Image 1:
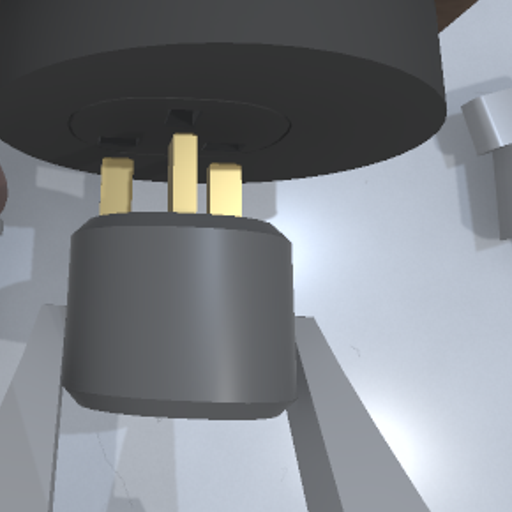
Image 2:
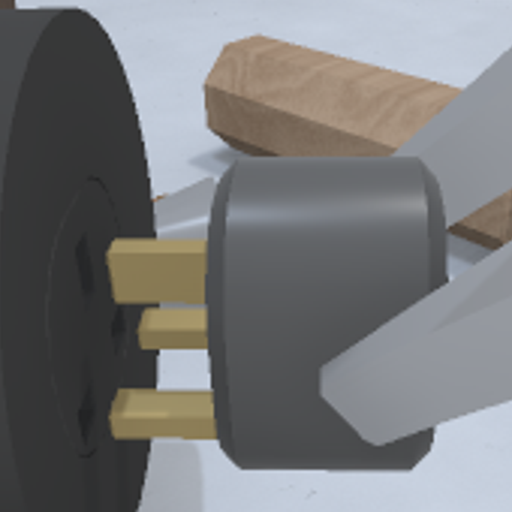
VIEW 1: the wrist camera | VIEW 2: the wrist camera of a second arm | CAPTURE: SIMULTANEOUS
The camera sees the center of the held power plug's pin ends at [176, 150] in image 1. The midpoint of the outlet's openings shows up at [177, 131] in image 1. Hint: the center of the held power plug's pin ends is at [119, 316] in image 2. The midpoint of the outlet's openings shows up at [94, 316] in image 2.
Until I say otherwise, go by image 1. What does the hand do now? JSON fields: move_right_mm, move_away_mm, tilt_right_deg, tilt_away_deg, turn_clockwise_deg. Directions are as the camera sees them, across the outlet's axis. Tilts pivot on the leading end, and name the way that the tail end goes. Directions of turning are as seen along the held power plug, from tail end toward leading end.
{"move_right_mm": 0.0, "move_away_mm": 0.0, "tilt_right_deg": 0, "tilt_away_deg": 0, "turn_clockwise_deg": 0}
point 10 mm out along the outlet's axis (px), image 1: [176, 181]
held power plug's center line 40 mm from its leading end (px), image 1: [173, 370]
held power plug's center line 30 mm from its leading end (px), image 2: [322, 317]
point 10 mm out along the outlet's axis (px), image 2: [161, 316]
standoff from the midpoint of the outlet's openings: 3.8 mm
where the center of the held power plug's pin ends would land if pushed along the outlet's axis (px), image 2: [94, 316]
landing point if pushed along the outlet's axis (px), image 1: [177, 131]
